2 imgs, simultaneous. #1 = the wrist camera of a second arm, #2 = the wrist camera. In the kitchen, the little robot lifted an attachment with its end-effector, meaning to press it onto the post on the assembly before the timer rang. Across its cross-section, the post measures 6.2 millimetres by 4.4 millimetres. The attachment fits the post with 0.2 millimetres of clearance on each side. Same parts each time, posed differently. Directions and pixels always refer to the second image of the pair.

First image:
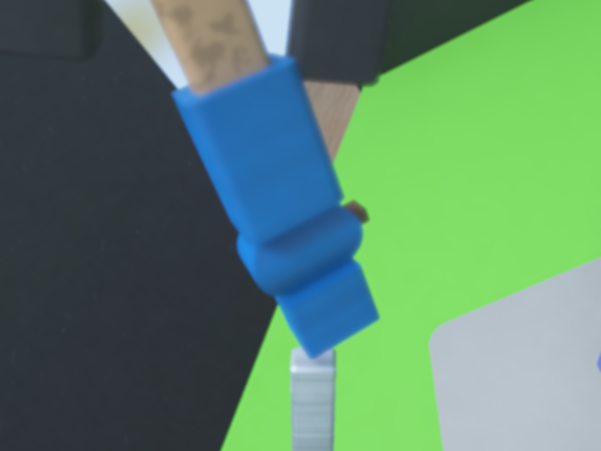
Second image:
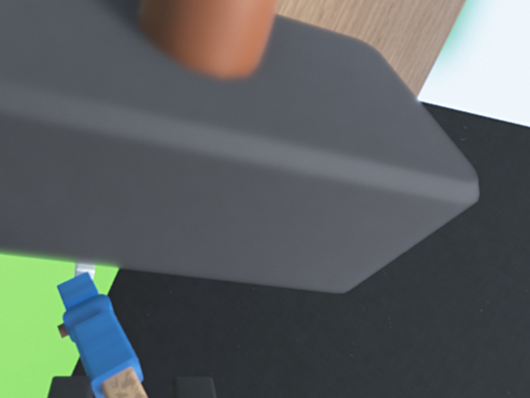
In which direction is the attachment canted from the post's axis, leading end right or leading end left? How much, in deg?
left, 19.0°
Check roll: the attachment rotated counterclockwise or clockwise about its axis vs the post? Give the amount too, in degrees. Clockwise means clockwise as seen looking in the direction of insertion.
counterclockwise, 24.7°

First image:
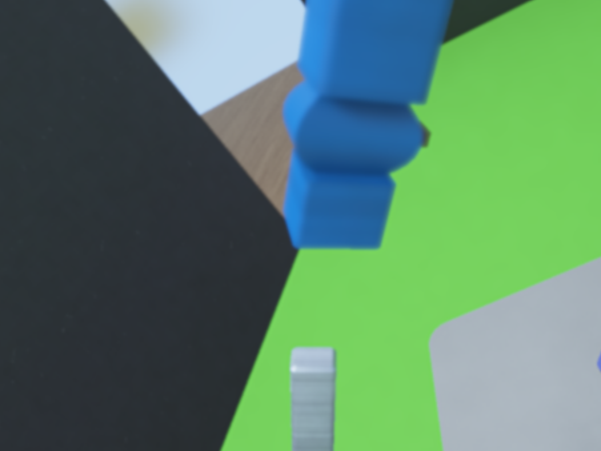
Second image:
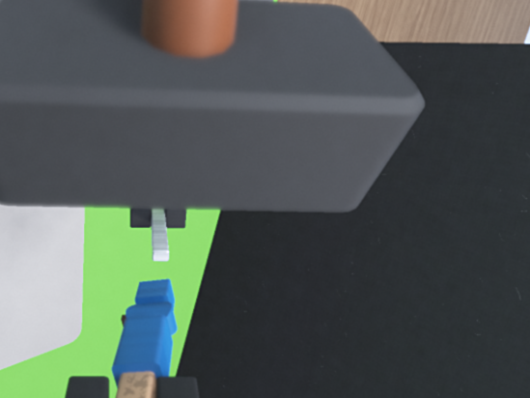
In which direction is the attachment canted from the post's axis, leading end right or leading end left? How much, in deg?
right, 8.7°
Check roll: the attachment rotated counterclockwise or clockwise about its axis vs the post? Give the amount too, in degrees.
counterclockwise, 13.6°
